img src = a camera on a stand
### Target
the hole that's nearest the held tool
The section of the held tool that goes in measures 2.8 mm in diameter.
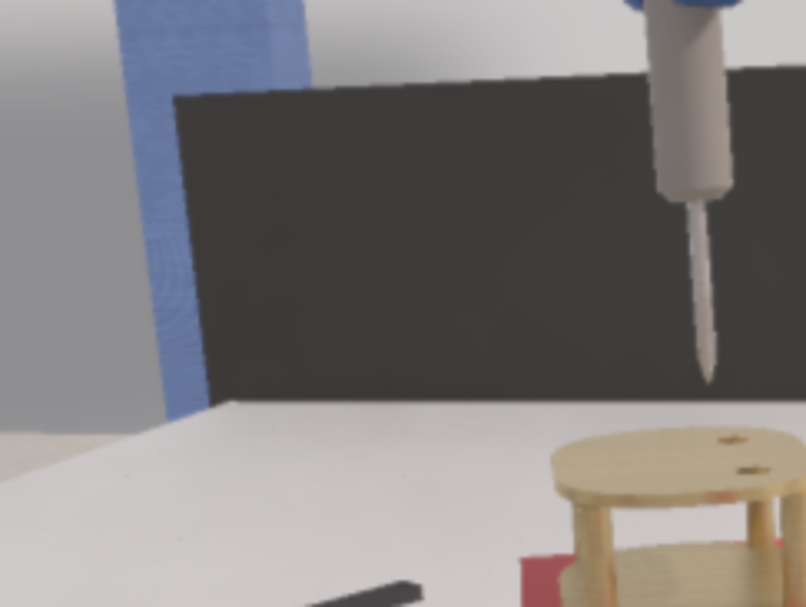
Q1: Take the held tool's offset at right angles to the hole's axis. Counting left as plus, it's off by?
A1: 3 mm
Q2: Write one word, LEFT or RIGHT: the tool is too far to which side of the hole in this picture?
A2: LEFT
